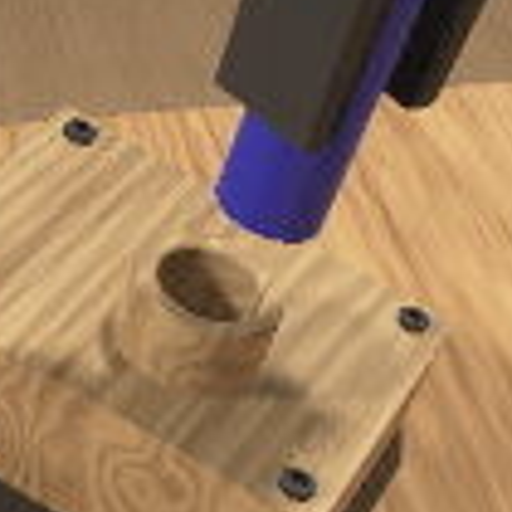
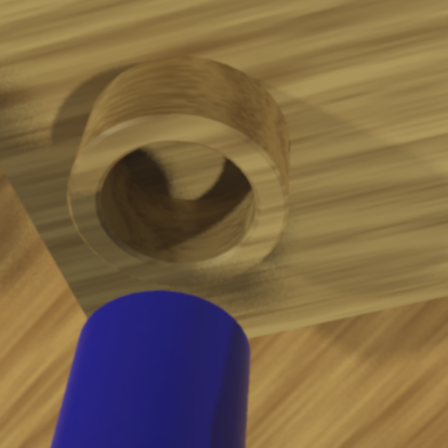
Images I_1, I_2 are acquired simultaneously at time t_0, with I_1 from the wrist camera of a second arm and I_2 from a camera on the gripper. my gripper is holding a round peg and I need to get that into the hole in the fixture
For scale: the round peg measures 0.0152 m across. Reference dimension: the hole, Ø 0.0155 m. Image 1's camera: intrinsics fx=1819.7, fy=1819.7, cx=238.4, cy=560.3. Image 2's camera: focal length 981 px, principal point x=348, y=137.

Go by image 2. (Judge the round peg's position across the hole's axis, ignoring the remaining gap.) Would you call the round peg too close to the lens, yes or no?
No

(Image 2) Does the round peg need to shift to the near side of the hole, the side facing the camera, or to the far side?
near

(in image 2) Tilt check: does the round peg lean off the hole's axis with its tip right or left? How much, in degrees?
0.0°
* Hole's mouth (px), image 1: x=211, y=282
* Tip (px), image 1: x=269, y=205
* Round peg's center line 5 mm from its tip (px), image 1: x=282, y=175
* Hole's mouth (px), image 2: x=178, y=207
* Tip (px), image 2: x=164, y=353
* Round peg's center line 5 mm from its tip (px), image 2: x=157, y=397
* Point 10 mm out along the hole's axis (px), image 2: x=166, y=275
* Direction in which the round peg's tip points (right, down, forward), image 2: [-0.04, -0.56, 0.83]
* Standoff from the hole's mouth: 16 mm
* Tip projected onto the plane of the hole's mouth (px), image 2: x=183, y=236
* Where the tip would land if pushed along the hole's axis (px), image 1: x=231, y=298
